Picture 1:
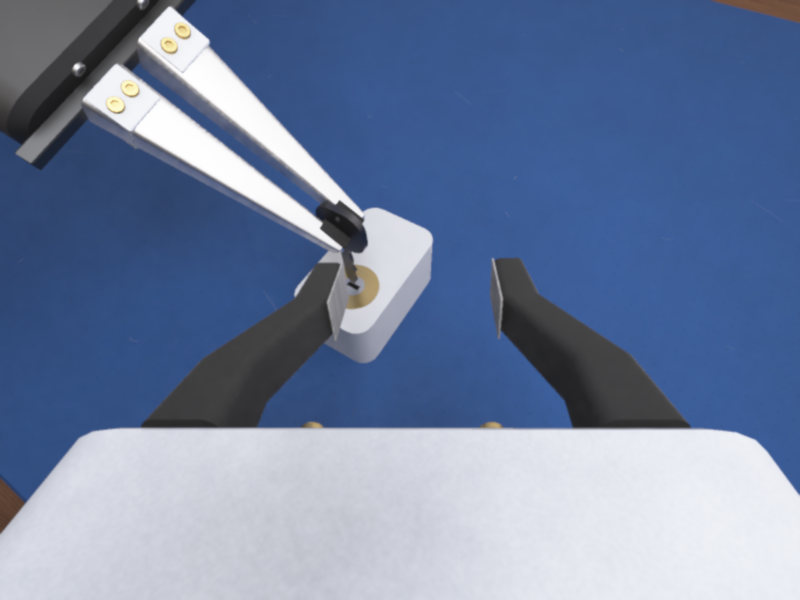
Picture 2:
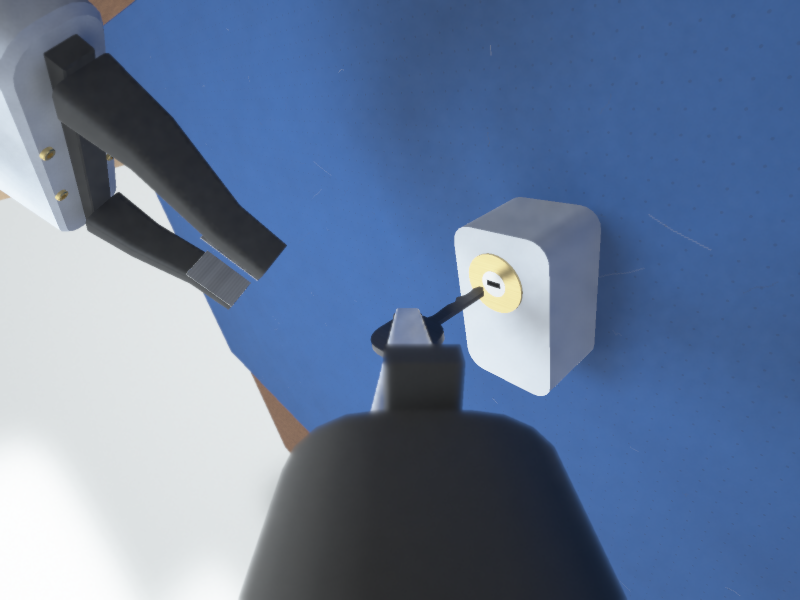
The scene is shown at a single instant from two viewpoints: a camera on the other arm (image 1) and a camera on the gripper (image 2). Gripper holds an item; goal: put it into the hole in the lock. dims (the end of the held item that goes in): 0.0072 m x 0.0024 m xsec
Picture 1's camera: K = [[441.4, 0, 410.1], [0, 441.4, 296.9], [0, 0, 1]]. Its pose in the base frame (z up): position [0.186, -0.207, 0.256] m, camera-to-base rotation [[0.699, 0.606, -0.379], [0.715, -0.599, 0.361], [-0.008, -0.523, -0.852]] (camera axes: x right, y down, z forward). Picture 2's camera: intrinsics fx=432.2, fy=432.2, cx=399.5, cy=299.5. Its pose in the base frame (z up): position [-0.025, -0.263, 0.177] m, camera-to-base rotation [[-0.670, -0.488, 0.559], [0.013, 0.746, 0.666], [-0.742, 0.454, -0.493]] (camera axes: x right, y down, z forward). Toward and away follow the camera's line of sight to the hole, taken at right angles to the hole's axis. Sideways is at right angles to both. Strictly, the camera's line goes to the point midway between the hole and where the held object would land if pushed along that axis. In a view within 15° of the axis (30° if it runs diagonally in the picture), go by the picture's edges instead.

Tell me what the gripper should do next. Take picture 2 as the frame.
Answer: Move the item 1.3 mm toward the bottom of the picture and 1.2 mm toward the viewer. Then push it straight in.

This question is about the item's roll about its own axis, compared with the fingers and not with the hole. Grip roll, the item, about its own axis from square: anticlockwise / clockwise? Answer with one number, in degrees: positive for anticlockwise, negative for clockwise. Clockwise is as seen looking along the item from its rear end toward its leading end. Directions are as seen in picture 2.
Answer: 0
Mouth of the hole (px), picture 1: [353, 285]
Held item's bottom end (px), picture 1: [354, 281]
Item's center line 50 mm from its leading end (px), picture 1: [340, 223]
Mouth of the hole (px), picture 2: [493, 284]
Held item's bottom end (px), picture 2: [481, 289]
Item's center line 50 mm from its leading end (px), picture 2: [400, 341]
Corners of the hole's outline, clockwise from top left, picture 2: [486, 279], [500, 283], [500, 289], [487, 284]
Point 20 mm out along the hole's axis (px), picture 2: [464, 304]
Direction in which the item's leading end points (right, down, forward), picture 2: [0.75, -0.44, 0.50]
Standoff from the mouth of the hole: 6.4 mm
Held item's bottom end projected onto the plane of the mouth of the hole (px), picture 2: [490, 283]
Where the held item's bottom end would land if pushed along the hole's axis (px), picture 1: [355, 287]
